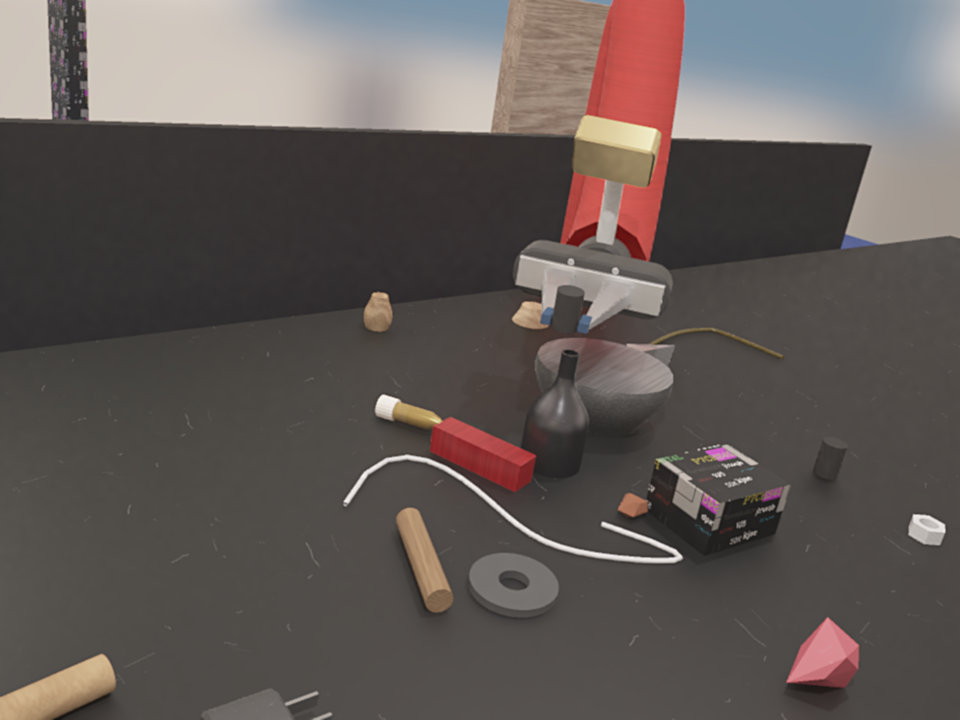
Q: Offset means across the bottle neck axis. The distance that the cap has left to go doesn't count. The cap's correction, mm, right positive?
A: 7 mm

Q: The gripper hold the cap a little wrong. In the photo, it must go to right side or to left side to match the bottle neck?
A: Right side

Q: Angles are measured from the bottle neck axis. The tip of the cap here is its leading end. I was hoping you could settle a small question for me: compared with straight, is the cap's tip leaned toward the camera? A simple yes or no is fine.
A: No

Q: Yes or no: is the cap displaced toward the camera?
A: Yes

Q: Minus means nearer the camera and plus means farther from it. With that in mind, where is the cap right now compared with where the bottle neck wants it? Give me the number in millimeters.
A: -5 mm

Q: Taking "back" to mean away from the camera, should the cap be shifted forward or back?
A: back
